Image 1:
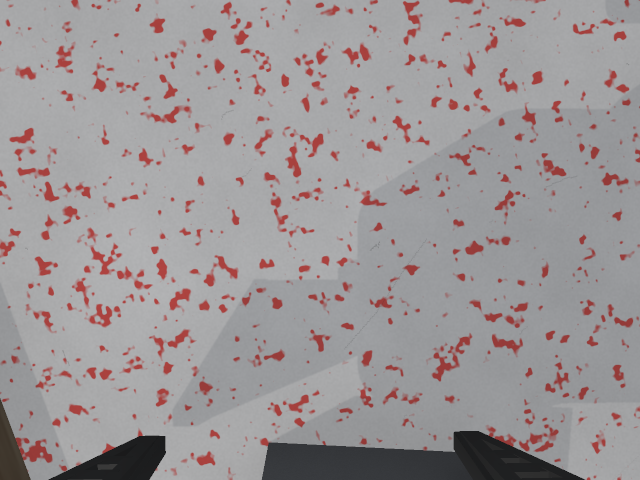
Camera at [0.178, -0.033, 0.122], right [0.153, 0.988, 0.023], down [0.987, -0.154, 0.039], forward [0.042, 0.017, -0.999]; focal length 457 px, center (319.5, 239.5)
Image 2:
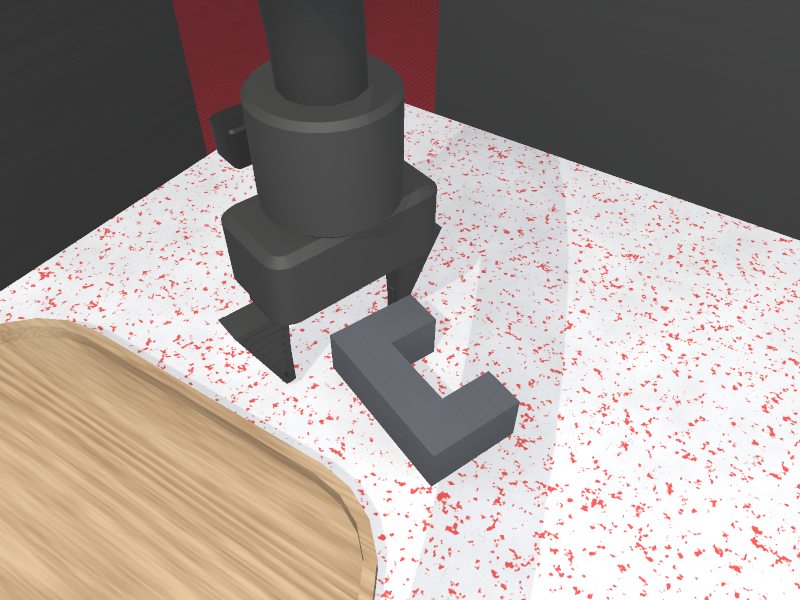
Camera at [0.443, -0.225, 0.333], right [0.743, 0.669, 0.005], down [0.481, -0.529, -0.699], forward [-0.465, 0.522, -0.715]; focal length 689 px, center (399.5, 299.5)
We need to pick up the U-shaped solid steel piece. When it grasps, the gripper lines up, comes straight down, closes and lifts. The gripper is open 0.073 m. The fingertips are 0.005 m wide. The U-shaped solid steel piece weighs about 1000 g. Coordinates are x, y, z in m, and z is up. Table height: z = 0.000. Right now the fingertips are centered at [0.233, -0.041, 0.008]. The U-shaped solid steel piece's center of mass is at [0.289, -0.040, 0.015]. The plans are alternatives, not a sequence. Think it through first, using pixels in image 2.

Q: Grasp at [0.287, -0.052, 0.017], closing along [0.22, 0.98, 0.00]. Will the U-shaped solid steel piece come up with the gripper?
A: Open fingertips: [341, 427] and [446, 366]
Their height above the table: 0.017 m
Way in: clear.
The fingers overlap it by 0.013 m from their tips.
Width at the pads: 0.025 m
Once gripped, the pads press on it head-on.
Weight: about 1000 g
Center of mass: [413, 387], 0.012 m horizontally from the middle of where it's gripped
The pads can hold that.
Answer: Yes

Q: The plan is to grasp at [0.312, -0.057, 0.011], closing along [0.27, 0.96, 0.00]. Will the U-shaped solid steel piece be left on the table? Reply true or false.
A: Open fingertips: [365, 464] and [476, 404]
Their height above the table: 0.011 m
Way in: a finger hits the U-shaped solid steel piece at [479, 379].
Answer: true
